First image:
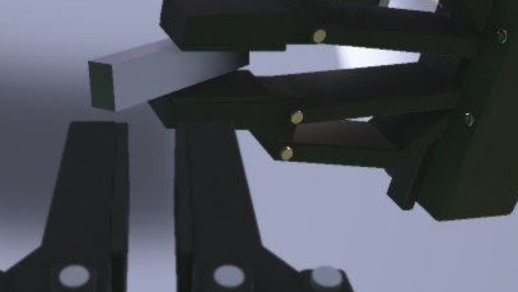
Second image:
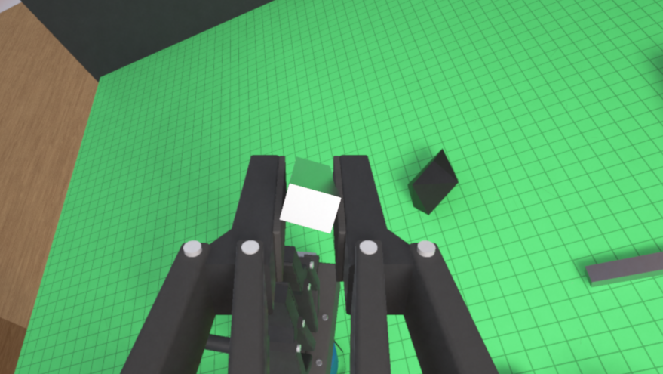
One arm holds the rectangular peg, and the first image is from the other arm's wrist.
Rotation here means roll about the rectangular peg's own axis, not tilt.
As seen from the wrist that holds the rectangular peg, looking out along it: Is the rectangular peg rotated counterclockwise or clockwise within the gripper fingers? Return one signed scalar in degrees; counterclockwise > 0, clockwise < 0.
-16
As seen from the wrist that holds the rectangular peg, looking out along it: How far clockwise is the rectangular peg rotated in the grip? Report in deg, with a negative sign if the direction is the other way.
16
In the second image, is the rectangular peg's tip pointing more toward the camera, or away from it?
Away
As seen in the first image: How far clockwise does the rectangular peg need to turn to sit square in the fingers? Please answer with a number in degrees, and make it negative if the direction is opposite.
16
